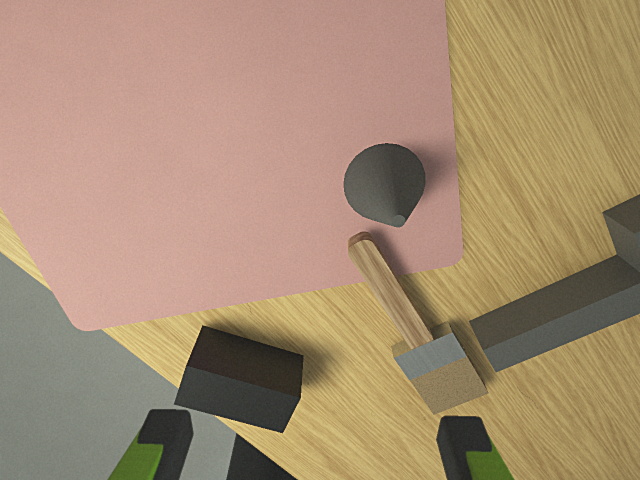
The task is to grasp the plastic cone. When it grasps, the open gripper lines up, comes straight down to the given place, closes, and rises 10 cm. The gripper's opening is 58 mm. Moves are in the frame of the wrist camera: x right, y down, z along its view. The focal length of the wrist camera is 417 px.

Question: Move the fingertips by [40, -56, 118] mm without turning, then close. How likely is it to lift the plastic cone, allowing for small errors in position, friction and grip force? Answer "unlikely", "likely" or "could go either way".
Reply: likely

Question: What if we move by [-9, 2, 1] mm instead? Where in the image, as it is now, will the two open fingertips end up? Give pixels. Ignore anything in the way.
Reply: [155, 430] and [398, 435]

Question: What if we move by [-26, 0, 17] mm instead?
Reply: [115, 395] and [325, 400]

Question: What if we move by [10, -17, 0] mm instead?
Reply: [236, 348] and [481, 354]

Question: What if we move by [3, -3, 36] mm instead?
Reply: [237, 363] and [416, 368]

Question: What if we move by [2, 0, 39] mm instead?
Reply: [235, 370] and [411, 374]

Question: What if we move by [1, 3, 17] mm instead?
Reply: [216, 407] and [425, 412]
